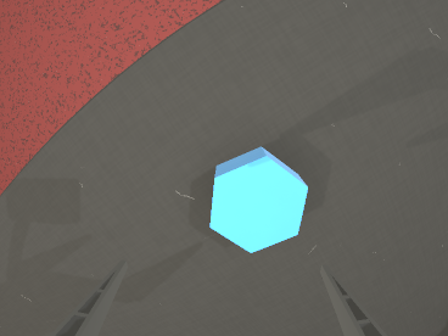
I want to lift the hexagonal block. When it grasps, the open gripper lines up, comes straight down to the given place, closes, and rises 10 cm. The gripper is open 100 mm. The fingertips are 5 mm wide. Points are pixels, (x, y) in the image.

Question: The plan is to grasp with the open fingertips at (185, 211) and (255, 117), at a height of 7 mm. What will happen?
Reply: It slips out as the fingers close.
